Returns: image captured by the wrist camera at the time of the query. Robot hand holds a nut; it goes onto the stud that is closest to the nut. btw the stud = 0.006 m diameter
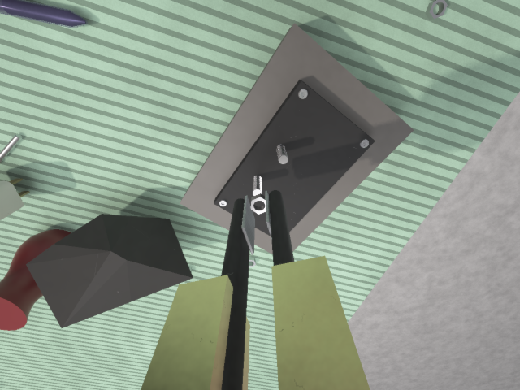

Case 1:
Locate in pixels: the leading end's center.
(259, 201)
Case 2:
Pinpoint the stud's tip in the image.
(257, 193)
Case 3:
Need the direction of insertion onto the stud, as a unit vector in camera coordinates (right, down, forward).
[0.00, -0.47, 0.88]
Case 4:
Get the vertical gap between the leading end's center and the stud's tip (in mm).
15.2 mm
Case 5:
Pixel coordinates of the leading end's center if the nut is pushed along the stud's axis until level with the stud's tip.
(259, 189)
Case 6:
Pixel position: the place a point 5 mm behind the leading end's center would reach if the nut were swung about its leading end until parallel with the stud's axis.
(259, 206)
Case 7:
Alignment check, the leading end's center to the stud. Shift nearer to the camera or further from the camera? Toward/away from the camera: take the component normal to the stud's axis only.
further
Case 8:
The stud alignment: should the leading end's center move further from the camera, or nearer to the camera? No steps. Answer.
further
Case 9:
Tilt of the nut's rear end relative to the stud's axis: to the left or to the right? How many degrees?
Unclear from this view: somewhere between 23.0° left and 7.0° right. I'd look again from closer, or from another side.
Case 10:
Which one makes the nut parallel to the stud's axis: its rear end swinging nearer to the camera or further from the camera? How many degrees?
Can't tell exactly from this view: probably between 2.0° nearer and 29.0° further. I'd look again from closer, or from another side.
